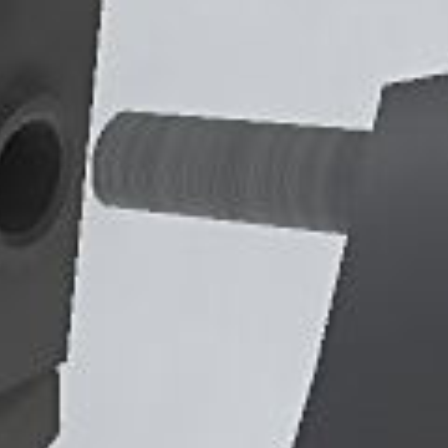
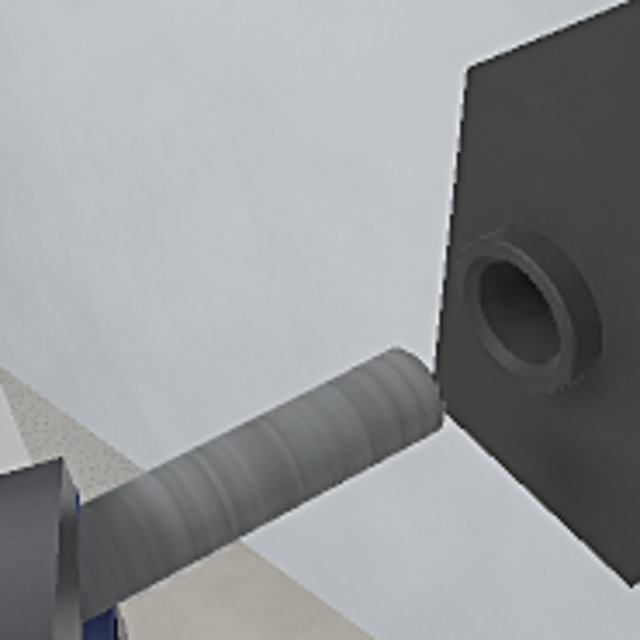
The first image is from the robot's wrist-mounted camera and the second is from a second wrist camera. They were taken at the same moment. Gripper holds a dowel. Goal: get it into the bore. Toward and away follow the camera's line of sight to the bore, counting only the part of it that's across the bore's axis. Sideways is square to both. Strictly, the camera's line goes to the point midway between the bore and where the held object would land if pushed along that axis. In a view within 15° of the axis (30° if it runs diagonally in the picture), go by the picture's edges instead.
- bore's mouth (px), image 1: [33, 177]
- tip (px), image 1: [115, 157]
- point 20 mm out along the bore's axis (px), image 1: [132, 188]
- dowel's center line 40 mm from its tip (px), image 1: [334, 179]
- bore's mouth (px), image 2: [509, 317]
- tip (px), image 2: [417, 388]
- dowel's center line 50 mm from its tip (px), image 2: [98, 554]
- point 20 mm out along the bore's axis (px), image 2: [396, 375]
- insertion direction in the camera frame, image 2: [0.87, -0.38, 0.31]
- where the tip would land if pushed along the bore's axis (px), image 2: [509, 340]
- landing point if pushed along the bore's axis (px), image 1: [34, 149]
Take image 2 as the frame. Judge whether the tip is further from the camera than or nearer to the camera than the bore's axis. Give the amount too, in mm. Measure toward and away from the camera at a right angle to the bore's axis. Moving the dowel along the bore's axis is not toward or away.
further, 2.9 mm
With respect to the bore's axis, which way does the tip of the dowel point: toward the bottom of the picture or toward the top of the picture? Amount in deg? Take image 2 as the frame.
0°
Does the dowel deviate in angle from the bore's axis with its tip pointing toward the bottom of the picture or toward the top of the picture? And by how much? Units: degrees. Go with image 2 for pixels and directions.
0°
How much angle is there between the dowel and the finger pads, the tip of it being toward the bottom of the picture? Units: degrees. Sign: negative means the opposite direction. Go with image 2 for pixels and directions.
0
